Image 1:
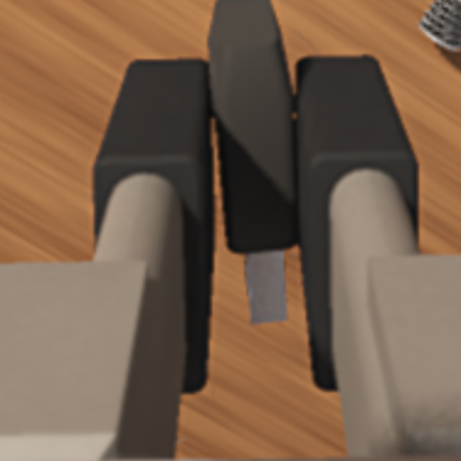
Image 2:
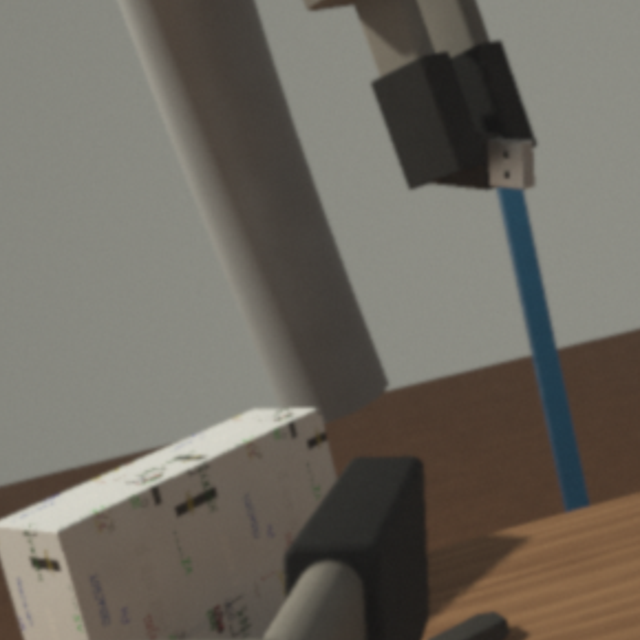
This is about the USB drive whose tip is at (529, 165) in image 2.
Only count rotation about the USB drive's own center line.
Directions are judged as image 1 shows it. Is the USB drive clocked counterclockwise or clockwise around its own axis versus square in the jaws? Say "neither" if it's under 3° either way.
Counterclockwise
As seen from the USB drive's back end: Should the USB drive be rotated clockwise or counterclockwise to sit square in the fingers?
Clockwise
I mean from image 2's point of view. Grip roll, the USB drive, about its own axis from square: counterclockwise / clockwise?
Clockwise
